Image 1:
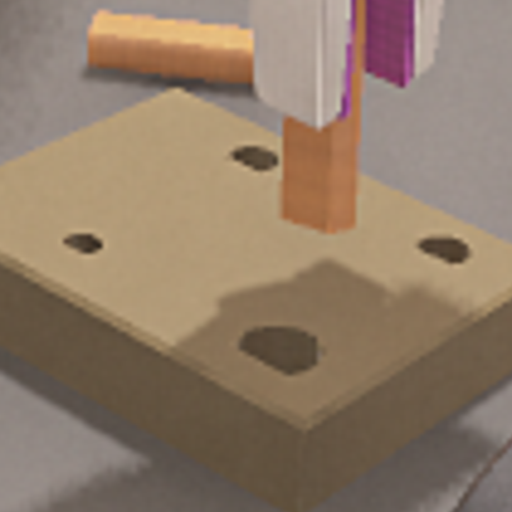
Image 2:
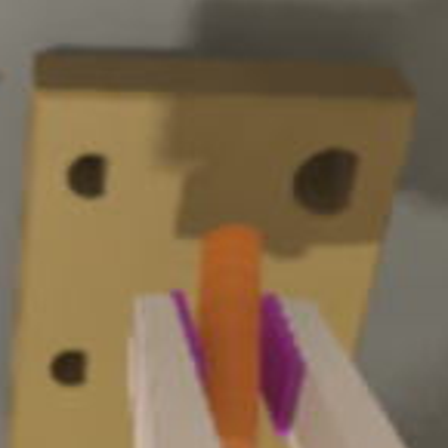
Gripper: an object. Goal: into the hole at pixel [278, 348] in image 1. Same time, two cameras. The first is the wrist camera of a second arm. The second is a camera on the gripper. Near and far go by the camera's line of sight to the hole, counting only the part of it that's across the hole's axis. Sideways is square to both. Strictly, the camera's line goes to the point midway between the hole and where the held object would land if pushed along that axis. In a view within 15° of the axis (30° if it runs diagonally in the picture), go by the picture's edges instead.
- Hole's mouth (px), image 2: (330, 183)
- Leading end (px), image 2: (235, 252)
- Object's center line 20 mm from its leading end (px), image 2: (232, 350)
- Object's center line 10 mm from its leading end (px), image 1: (321, 144)

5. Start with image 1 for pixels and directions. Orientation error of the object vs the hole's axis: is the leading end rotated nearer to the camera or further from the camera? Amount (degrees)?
Nearer, 12°

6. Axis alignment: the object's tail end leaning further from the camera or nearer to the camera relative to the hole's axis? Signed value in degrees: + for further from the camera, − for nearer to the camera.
12
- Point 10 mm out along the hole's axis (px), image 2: (346, 217)

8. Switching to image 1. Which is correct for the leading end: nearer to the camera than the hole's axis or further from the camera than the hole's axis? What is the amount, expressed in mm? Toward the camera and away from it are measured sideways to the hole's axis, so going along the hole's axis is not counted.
Further, 14.5 mm

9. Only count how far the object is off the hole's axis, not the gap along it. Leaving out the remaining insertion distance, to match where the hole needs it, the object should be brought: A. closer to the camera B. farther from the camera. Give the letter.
A
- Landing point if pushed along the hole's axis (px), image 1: (312, 287)
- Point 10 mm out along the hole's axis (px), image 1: (283, 278)
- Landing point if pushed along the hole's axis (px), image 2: (225, 218)
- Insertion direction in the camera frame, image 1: [-0.09, 0.89, 0.45]
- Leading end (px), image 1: (317, 221)
